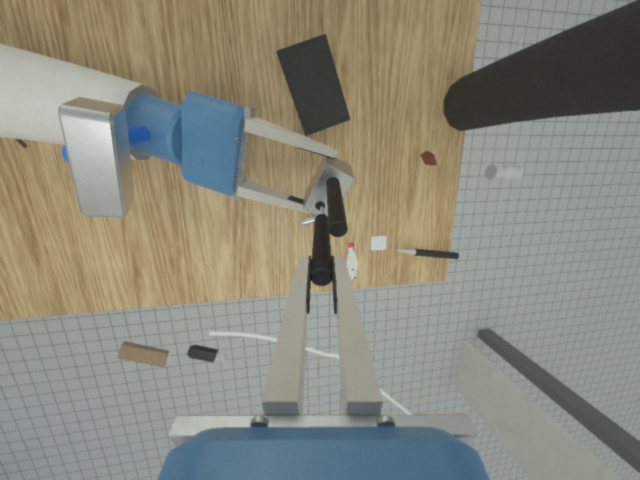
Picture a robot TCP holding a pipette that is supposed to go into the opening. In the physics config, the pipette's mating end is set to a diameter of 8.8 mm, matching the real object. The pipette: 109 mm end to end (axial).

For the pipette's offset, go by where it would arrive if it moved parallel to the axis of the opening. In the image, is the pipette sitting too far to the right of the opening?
Yes
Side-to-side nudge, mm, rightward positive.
-1.4 mm
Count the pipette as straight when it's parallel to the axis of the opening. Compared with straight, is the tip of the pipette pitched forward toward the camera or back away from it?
The tip is pitched back away from the camera.
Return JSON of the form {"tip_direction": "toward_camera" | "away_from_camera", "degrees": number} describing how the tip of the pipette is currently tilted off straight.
{"tip_direction": "away_from_camera", "degrees": 6}
